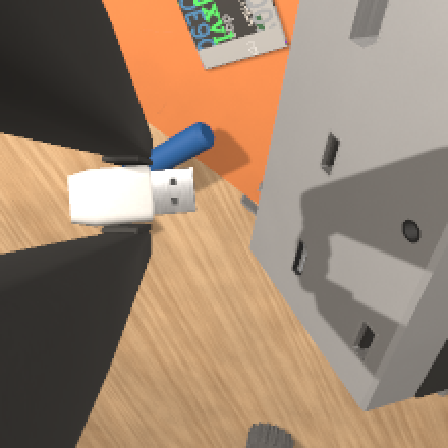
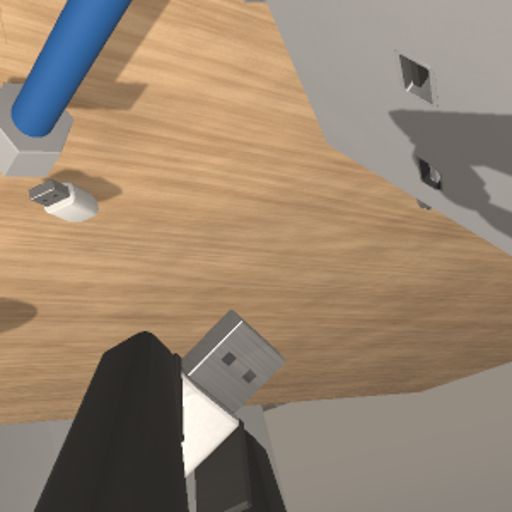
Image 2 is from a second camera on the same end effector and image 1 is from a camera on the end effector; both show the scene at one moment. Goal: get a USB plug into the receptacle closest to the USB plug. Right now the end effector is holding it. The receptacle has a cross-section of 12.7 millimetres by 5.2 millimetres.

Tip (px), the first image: (192, 189)
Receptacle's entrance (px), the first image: (329, 154)
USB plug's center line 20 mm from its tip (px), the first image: (120, 195)
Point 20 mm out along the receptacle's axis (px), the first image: (269, 165)
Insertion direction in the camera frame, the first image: [0.96, -0.17, 0.21]
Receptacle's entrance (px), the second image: (416, 79)
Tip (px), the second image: (259, 335)
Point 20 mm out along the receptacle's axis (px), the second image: (337, 188)
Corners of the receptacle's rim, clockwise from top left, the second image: (398, 53), (429, 69), (433, 104), (405, 89)
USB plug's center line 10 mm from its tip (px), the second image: (214, 380)
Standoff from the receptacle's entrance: 45.4 mm
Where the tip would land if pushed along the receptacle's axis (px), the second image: (437, 91)
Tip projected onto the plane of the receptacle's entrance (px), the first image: (337, 161)

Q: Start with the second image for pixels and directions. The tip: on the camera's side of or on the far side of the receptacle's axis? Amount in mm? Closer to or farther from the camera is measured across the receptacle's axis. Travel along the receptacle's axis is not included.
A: 1.1 mm to the camera's side

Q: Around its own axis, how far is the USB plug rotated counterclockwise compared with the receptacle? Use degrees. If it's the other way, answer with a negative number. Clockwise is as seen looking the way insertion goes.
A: 37

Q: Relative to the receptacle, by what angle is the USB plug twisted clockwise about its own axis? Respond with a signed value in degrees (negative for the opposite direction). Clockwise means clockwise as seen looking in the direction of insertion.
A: -37

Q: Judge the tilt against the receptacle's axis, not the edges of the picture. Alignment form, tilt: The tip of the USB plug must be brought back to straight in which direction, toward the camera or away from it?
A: The tip must be brought back 3° away from the camera.

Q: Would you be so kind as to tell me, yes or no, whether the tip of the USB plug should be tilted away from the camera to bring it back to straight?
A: Yes

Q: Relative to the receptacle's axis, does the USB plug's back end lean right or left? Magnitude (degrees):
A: 9 degrees left

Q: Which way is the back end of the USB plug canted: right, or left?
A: It's canted left.

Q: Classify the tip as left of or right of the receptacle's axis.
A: Right

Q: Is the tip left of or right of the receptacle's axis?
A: Right
